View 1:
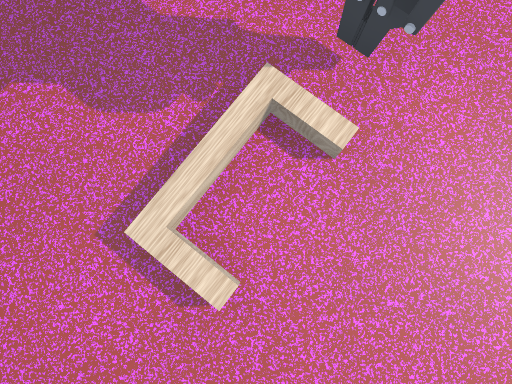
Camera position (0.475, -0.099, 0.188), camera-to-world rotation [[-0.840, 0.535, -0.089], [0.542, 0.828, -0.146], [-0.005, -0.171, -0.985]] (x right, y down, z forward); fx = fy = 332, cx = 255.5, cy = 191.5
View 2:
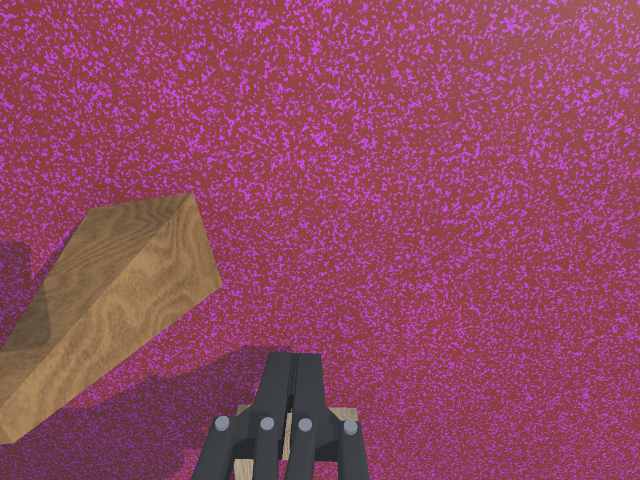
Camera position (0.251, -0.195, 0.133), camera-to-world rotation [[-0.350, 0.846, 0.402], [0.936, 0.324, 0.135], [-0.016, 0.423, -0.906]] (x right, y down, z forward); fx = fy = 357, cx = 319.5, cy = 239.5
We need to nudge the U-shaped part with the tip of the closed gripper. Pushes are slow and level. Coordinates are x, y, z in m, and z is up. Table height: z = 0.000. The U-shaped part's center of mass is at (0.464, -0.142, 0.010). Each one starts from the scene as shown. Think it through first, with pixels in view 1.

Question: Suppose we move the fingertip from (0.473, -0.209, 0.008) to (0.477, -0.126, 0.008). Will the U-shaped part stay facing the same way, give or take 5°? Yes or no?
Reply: Center of mass: (231, 171)
Path: (158, 85) to (226, 208)
Looking along the push, its line passes 0.012 m right of the center of mass.
Pushing on the right turns it counterclockwise.
Answer: No

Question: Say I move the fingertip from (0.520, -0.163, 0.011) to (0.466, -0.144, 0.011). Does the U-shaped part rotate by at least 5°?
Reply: Center of mass: (231, 171)
Path: (123, 193) to (226, 169)
Looking along the push, its line passes 0.001 m left of the center of mass.
The fingertip meets that side 51° from head-on, so it slides along it, and the force ends up right of the center of mass.
That turns it counterclockwise.
Answer: Yes.

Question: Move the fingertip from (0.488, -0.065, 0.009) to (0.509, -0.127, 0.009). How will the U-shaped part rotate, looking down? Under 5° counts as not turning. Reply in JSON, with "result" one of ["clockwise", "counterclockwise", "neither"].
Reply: Center of mass: (231, 171)
Path: (272, 318) to (174, 238)
Looking along the push, its line passes 0.047 m left of the center of mass.
Pushing on the left turns it clockwise.
Answer: {"result": "clockwise"}

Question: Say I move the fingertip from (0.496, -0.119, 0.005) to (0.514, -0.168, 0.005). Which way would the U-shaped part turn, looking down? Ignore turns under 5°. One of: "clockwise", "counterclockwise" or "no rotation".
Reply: Center of mass: (231, 171)
Path: (205, 237) to (131, 182)
Looking along the push, its line passes 0.037 m left of the center of mass.
Pushing on the left turns it clockwise.
Answer: clockwise

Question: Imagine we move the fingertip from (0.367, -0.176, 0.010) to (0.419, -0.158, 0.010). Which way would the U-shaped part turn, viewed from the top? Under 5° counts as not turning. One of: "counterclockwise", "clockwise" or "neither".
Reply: Center of mass: (231, 171)
Path: (340, 37) to (284, 105)
The line of the push goes through the center of mass.
That leaves almost no lever to turn it.
Answer: neither

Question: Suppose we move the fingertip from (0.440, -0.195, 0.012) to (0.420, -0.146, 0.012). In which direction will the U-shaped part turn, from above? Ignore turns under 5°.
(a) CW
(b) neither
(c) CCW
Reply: Center of mass: (231, 171)
Path: (217, 73) to (294, 122)
Looking along the push, its line passes 0.043 m left of the center of mass.
Pushing on the left turns it clockwise.
Answer: a
